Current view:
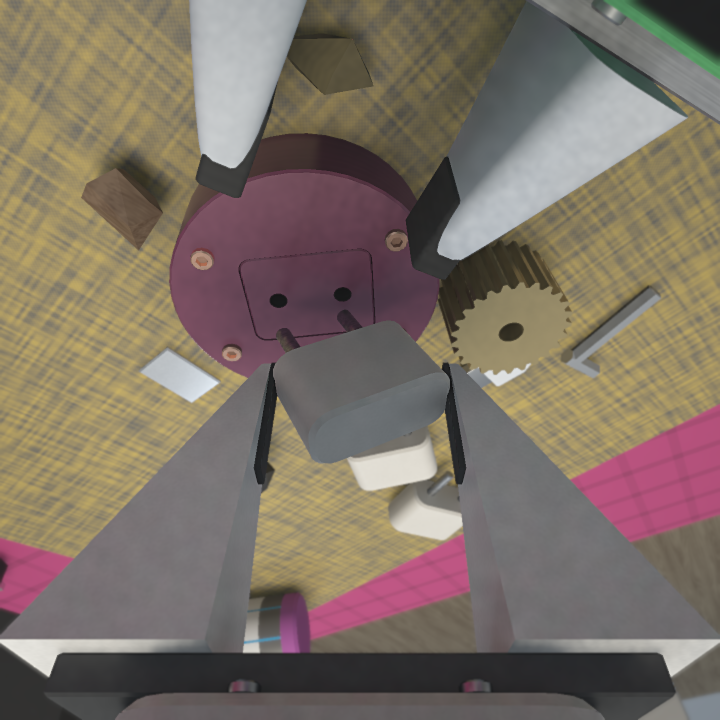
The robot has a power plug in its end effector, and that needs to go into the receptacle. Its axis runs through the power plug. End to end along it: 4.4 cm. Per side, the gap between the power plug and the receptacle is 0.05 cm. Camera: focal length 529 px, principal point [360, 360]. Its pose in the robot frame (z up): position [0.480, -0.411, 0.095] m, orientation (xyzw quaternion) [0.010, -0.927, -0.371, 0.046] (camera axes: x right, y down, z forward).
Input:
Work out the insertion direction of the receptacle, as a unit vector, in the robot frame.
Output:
[0.00, 0.00, -1.00]
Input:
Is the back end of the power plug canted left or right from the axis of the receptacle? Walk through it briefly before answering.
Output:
Leading end at [313, 324]
30 mm back along its center line: [359, 386]
If it were straight, that would be at [314, 400]
The difference has a component of 44.6 px right
At about 3.98 px/mm, that's 44.6 / 3.98 = 11.2 mm
Its back end leans asin(11.2 / 30) = 22° that way, so its leading end points left
Answer: right
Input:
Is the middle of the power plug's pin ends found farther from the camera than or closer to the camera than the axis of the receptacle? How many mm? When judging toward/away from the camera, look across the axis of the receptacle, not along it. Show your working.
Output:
Leading end at [313, 324], receptacle at [310, 297]
Gap along the axis ≈ 7.1 mm
Pushed straight in, it lands at [312, 308]
Its miss has a component of 11.3 px farther from the camera
Scale that way ≈ 2.68 px/mm
Offset = 11.3 / 2.68 = 4.2 mm
Answer: 4.2 mm farther
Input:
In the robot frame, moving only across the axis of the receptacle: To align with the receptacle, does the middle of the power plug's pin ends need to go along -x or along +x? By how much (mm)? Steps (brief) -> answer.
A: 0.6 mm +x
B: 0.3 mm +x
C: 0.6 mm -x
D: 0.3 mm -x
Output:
Move right ≈ -0.6 mm, along [-1.00, -0.01, 0.00]
Move farther from the camera ≈ -4.2 mm, along [-0.01, 1.00, 0.00]
x: -0.6 × -1.0 + -4.2 × -0.01 = 0.6 mm
Answer: A
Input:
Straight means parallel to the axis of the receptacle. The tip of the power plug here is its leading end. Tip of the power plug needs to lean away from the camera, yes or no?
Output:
No
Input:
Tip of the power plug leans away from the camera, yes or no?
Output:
Yes
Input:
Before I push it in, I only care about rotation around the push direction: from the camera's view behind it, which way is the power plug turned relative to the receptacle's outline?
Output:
Clockwise
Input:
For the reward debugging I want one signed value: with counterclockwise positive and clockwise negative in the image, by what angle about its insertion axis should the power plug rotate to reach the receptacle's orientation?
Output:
4°
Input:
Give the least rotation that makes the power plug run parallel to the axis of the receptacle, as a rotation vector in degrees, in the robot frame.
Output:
[-5, 22, 0]
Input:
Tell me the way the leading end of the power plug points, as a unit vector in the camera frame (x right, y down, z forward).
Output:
[-0.45, -0.57, 0.69]
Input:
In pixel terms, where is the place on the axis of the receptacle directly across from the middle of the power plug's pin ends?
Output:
[310, 312]
